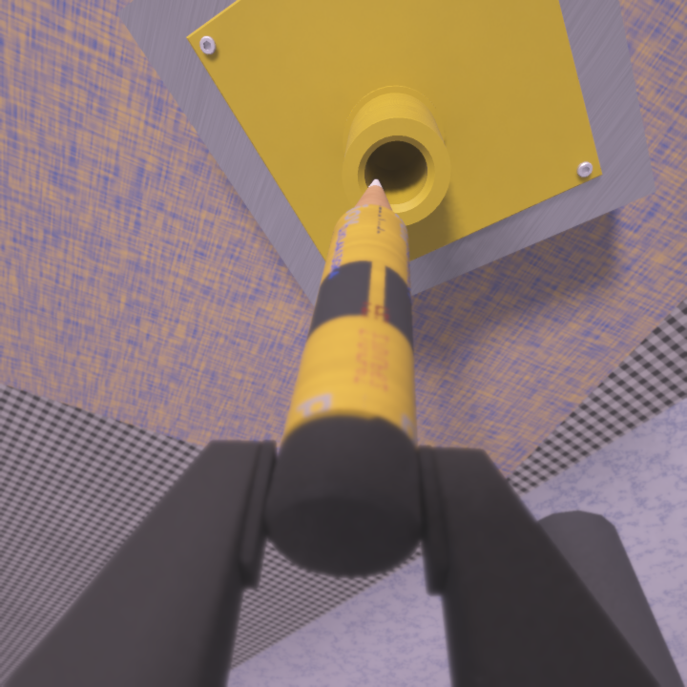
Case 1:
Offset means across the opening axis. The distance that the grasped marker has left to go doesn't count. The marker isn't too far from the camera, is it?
No, it isn't.
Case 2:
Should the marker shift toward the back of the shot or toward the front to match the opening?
Toward the back
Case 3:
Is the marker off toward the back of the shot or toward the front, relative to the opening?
Toward the front
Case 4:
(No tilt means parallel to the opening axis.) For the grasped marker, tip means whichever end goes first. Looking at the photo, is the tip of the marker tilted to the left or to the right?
To the right.
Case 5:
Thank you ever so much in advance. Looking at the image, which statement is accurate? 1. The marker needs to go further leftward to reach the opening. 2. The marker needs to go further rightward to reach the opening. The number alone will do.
2
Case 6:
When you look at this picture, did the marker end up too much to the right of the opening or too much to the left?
left
